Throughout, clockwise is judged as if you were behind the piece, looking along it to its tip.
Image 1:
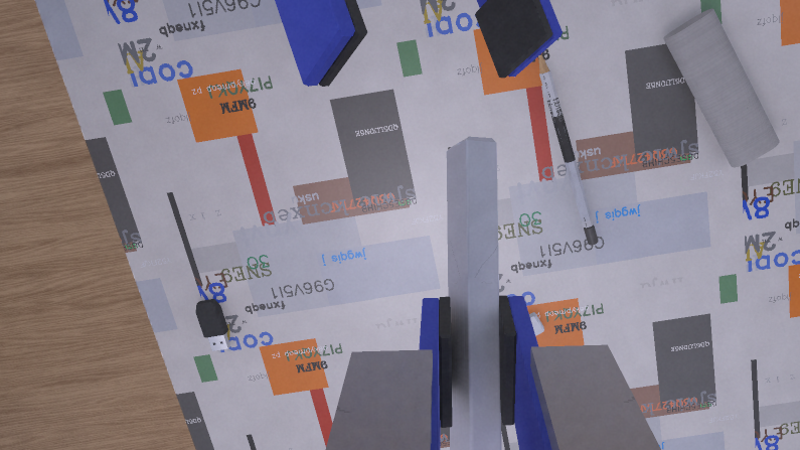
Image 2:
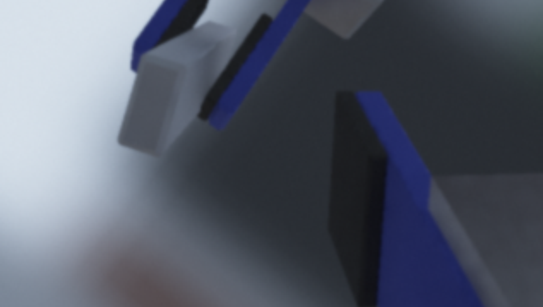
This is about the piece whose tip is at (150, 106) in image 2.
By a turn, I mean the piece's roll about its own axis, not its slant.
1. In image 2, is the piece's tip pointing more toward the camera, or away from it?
Toward

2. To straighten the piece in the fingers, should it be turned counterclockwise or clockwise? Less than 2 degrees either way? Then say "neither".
Counterclockwise
